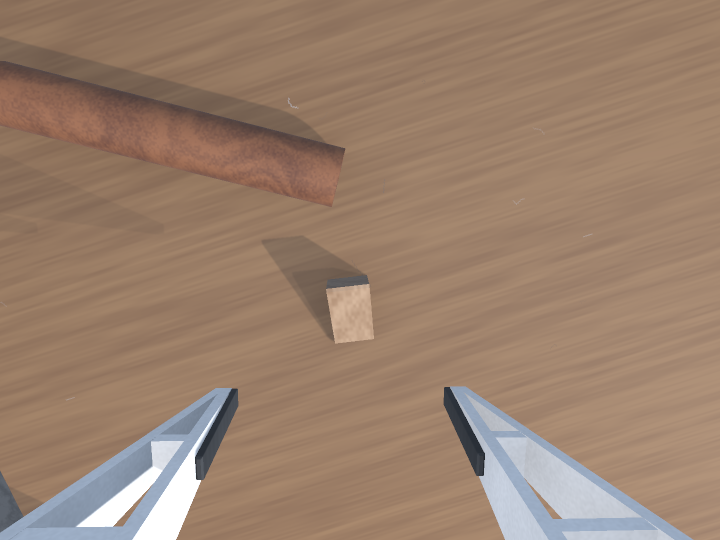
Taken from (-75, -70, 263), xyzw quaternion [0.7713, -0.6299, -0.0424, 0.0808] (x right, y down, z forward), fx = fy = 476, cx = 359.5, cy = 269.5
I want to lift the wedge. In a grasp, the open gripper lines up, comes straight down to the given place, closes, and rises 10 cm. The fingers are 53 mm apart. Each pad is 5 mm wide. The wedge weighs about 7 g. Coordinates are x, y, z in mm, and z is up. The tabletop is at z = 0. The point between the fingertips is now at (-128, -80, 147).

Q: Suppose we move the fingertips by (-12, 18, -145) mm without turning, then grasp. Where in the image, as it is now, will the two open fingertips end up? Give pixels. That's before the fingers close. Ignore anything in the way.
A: (259, 297) and (354, 297)

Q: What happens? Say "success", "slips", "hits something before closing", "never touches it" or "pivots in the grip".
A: hits something before closing

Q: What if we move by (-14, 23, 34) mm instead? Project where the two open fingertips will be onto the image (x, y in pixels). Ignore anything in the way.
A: (67, 523) and (350, 518)

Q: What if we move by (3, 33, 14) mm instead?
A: (75, 387) and (316, 385)

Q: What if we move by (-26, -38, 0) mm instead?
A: (363, 510) and (555, 507)

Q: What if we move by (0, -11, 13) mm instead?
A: (271, 428) and (497, 426)
